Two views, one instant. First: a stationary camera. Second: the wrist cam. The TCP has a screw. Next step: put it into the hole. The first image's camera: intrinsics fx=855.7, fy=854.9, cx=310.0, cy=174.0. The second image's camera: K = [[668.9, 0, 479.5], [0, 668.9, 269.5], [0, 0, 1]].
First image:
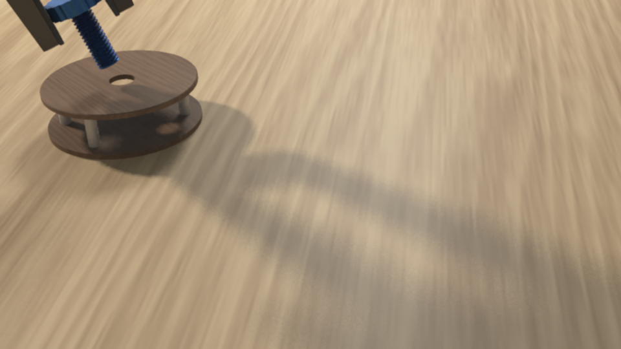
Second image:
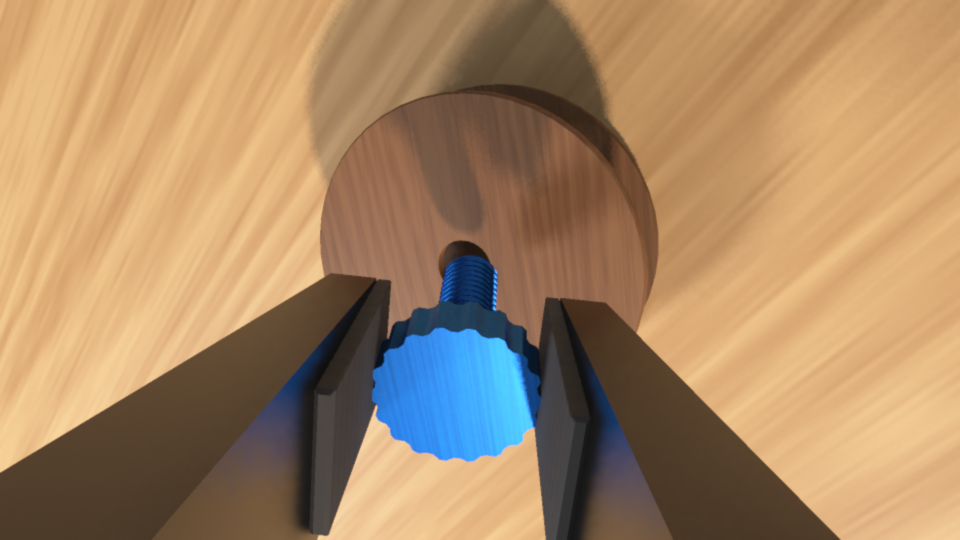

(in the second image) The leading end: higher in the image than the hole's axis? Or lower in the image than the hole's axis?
higher
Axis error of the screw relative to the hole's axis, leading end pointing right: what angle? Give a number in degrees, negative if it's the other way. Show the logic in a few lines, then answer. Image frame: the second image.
Leading end at (470, 277)
30 mm back along its center line: (457, 386)
If it were straight, that would be at (394, 346)
The difference has a component of 57.3 px right
At about 6.58 px/mm, that's 57.3 / 6.58 = 8.7 mm
Its back end leans asin(8.7 / 30) = 17° that way, so its leading end points left
Answer: -17
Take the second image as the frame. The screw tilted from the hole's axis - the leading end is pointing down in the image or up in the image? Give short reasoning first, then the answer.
Leading end at (470, 277)
30 mm back along its center line: (457, 386)
If it were straight, that would be at (394, 346)
The difference has a component of 35.7 px down in the image
At about 6.37 px/mm, that's 35.7 / 6.37 = 5.6 mm
Its back end leans asin(5.6 / 30) = 11° that way, so its leading end points up in the image
Answer: up
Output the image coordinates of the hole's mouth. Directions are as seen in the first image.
(121, 79)
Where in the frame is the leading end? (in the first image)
(109, 63)
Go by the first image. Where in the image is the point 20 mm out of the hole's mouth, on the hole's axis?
(114, 36)
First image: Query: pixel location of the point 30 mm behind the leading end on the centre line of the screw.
(73, 0)
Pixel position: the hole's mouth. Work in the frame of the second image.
(464, 267)
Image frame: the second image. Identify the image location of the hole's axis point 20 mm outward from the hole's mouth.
(421, 304)
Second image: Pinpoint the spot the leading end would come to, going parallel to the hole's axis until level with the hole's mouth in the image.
(487, 262)
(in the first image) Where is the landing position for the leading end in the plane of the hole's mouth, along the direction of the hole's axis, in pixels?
(112, 83)
